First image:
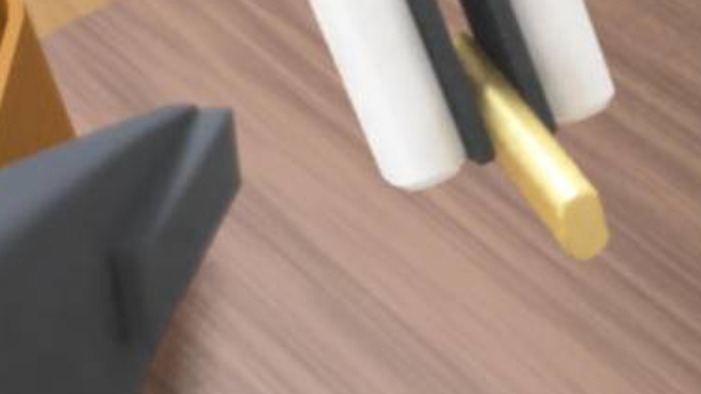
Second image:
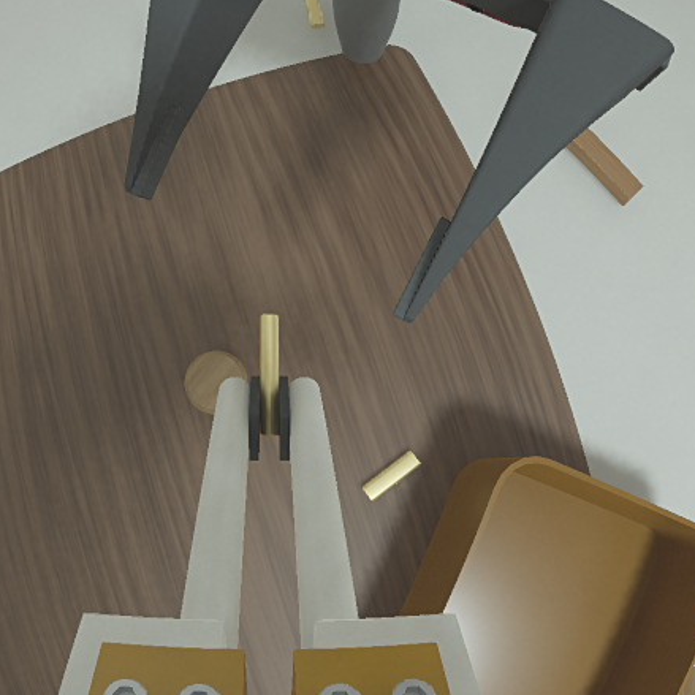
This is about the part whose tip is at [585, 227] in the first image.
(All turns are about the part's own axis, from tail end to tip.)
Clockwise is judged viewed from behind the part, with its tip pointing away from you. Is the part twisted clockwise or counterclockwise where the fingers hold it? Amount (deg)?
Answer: 4 degrees clockwise
